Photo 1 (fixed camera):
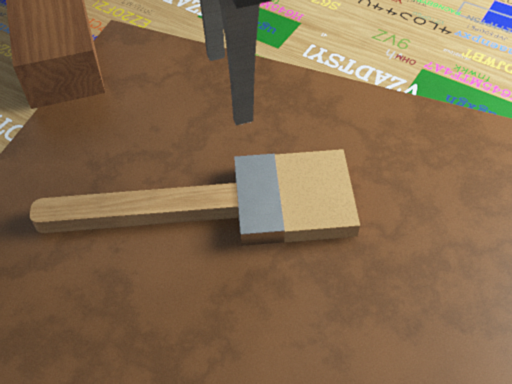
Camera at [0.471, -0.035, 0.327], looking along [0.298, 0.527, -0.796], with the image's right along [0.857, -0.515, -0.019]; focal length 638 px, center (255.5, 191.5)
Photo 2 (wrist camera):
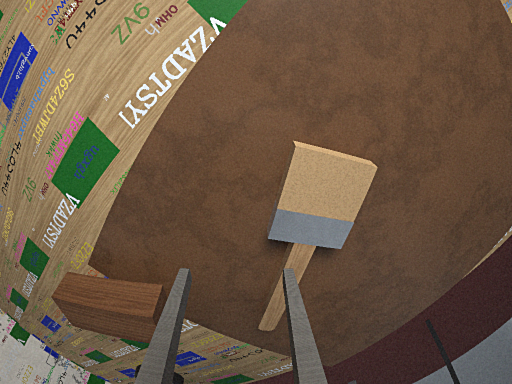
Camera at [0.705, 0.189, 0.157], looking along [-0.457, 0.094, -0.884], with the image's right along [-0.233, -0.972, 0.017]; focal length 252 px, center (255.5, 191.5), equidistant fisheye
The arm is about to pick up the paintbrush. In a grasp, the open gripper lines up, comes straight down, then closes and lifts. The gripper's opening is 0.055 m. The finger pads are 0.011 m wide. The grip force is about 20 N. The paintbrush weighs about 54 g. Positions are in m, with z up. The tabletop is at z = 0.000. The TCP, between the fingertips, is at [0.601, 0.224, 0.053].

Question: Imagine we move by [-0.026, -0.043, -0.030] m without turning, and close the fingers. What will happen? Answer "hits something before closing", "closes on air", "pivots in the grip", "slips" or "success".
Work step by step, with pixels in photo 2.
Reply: Open fingertips: [267, 258] and [339, 255]
Their height above the table: 0.023 m
Way in: clear.
Between the pads: nothing. They close 0.010 m short of it.
Answer: closes on air

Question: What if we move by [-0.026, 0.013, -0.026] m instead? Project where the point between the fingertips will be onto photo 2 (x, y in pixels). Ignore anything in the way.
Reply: [231, 275]

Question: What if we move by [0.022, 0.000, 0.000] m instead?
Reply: [224, 246]

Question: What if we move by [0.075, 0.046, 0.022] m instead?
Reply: [88, 203]
